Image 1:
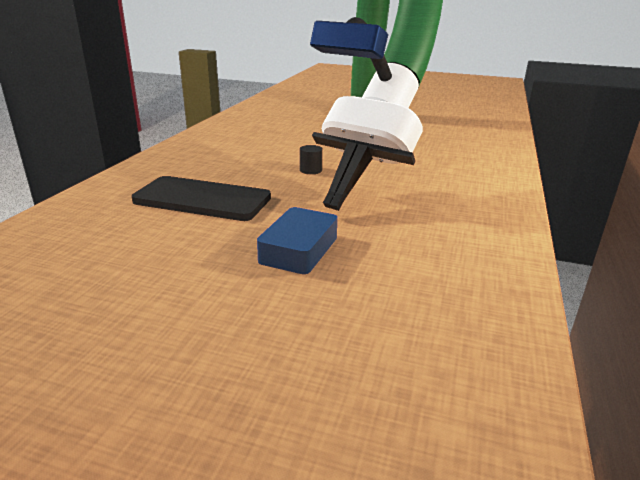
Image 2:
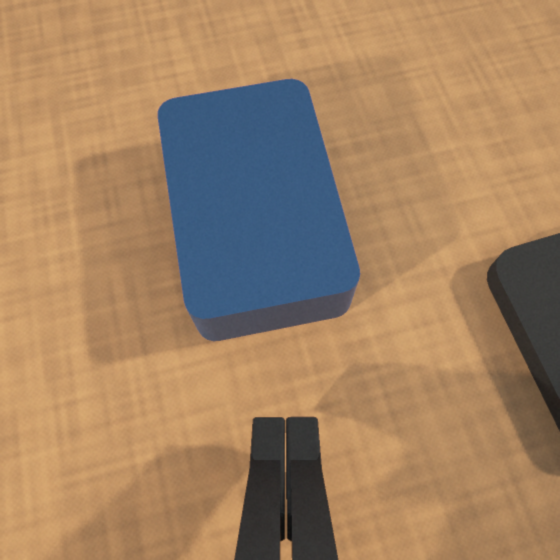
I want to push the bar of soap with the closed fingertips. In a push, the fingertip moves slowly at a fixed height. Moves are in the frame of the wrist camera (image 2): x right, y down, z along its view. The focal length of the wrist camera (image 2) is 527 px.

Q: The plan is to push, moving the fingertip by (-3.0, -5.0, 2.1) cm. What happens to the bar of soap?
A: It slides, and turns clockwise by about 25° (seen from above).

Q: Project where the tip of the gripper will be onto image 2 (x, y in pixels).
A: (187, 247)

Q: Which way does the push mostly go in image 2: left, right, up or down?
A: up

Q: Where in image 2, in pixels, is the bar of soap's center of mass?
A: (253, 206)

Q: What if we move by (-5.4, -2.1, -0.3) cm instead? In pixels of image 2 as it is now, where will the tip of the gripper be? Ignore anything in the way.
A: (81, 352)
